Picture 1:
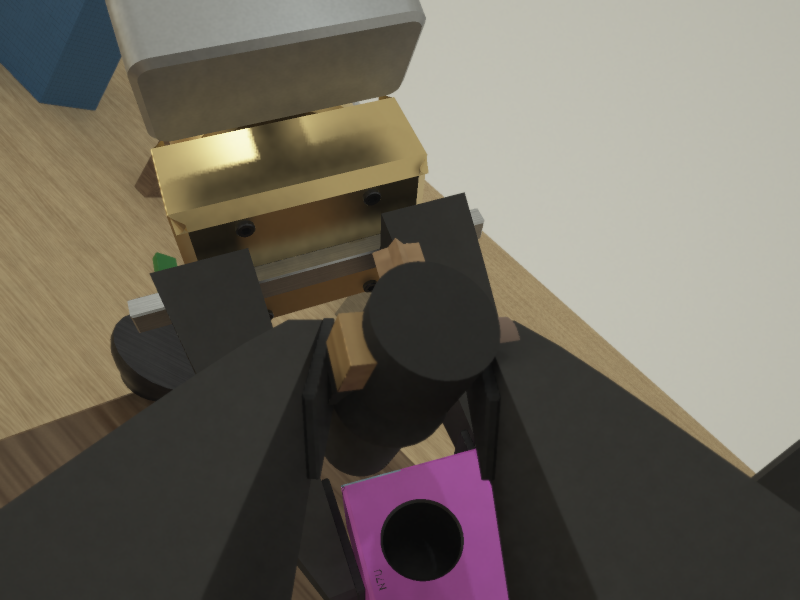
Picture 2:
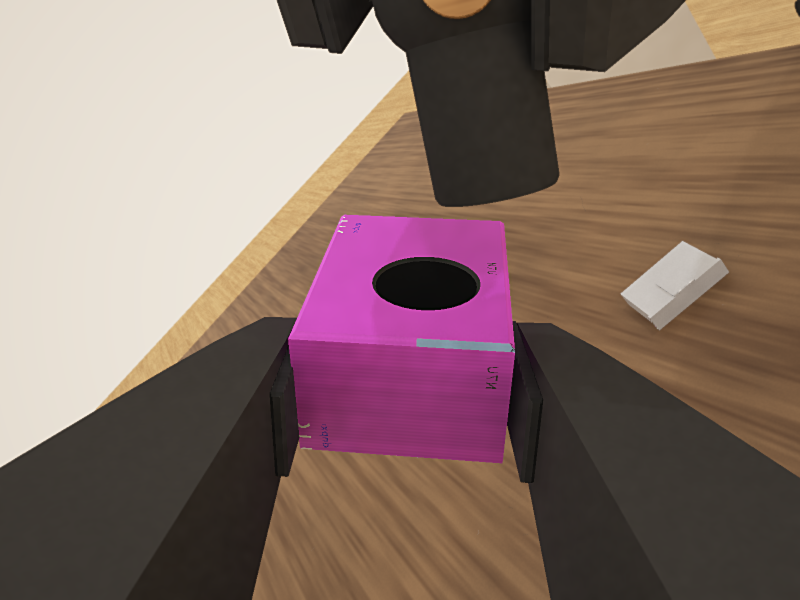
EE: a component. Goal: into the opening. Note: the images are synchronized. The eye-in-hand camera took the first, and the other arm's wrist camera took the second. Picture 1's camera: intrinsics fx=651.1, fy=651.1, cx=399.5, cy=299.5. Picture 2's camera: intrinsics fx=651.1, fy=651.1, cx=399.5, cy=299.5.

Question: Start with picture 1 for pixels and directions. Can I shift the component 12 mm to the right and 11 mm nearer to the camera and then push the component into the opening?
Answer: Not yet. Swing the component's back end 17 degrees to the left and 9 degrees further from the camera, pivoting on its tip. Then make that move, and slide it straight in.
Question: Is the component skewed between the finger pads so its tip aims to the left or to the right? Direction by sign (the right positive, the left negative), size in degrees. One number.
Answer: -17
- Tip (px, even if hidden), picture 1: x=357, y=438
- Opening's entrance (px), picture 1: x=422, y=538
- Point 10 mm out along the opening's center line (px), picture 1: x=423, y=516
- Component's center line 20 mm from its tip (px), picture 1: x=386, y=393
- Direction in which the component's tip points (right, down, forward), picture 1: [-0.29, 0.54, 0.79]
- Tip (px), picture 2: x=497, y=191
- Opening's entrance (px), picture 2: x=426, y=281
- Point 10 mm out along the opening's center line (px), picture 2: x=427, y=222
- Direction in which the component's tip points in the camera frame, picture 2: [0.21, 0.93, 0.28]
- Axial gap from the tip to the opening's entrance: 20 mm
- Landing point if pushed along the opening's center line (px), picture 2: x=485, y=334
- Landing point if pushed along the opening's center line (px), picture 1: x=361, y=489
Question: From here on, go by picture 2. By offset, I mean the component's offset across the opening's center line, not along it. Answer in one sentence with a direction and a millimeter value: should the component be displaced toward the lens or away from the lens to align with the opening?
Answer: It should be displaced 14 mm away from the lens.
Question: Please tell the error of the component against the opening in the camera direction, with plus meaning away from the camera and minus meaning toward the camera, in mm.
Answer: -14 mm
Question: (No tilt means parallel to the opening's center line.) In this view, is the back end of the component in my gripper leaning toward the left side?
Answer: Yes
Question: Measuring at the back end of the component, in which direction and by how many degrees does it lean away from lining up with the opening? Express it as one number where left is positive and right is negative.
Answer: +14°
